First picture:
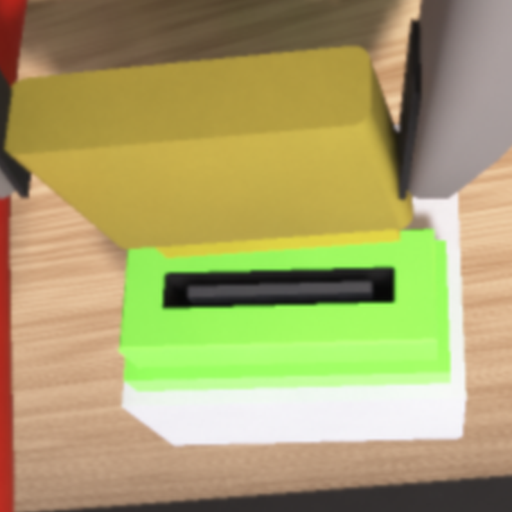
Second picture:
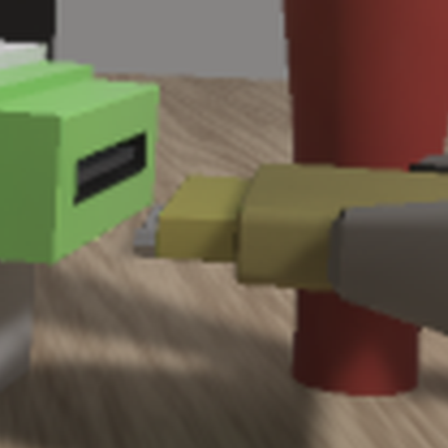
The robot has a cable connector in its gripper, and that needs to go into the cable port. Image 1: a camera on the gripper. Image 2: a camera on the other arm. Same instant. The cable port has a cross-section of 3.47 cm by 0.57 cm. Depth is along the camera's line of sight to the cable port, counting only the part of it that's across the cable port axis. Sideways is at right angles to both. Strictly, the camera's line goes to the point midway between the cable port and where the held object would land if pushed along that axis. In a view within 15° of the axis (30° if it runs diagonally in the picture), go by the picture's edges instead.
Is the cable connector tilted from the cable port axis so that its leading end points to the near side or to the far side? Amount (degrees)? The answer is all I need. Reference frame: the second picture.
7° to the near side
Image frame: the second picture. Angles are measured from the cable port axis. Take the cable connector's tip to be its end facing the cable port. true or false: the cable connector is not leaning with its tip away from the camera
true
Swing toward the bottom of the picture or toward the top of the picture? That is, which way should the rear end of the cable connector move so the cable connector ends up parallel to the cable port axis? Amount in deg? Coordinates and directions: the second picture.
1° down
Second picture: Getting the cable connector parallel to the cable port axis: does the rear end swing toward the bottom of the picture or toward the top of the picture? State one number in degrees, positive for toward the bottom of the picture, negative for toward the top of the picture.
+1
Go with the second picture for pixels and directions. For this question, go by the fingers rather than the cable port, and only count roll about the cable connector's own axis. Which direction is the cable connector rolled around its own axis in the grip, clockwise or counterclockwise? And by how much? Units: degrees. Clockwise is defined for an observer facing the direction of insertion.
0°
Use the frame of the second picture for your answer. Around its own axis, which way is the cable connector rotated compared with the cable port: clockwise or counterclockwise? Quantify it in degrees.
0°
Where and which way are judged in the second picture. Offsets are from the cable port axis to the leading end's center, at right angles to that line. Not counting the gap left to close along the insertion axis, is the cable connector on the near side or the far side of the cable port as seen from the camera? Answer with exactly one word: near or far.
near
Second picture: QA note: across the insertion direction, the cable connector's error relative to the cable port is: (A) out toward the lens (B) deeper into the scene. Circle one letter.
A
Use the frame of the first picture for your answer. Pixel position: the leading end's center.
[282, 233]
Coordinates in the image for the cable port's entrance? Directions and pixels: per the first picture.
[279, 287]
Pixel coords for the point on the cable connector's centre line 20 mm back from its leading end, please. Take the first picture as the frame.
[241, 178]
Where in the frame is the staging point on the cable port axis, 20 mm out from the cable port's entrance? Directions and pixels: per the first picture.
[257, 240]
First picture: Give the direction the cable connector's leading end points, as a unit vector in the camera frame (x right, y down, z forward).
[0.15, 0.37, 0.92]
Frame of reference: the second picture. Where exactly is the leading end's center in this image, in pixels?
[172, 213]
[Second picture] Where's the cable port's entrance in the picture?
[113, 165]
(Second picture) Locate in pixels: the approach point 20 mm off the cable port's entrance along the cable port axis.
[263, 178]
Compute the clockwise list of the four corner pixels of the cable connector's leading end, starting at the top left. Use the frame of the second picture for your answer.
[187, 174], [185, 211], [154, 258], [156, 215]
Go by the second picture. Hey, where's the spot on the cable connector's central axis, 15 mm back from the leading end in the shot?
[288, 220]
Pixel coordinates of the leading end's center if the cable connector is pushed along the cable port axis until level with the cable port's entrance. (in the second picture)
[108, 207]
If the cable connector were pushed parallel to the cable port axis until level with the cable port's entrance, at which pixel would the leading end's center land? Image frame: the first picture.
[289, 253]
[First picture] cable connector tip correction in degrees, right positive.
-6
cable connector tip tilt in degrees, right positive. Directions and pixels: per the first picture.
6
